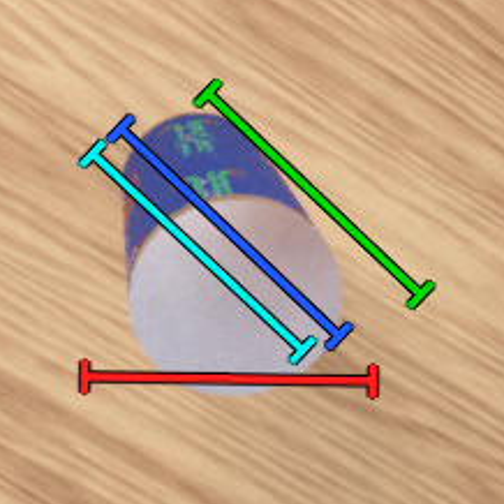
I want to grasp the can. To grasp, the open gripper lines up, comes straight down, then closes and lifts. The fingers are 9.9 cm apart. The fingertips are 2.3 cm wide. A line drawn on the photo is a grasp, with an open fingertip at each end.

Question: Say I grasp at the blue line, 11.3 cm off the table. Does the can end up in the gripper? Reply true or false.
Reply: true
